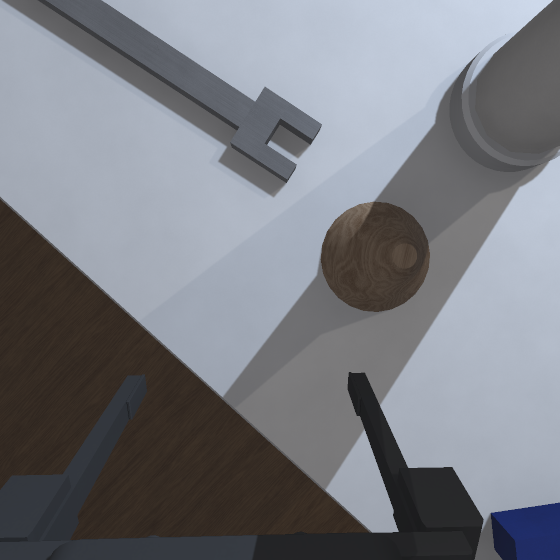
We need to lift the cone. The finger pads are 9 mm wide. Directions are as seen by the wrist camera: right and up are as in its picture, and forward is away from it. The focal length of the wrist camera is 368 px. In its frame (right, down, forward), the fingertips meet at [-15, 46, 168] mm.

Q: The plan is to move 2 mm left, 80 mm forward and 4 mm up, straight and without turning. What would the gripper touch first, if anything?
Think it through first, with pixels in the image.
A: Path of the gripper's tip: [247, 381] to [254, 342]
Height above the table: 102 mm to 21 mm
Nothing is in the way.
Answer: Nothing

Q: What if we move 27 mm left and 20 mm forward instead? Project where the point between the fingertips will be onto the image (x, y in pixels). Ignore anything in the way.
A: [199, 370]

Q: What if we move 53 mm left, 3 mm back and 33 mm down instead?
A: [129, 456]
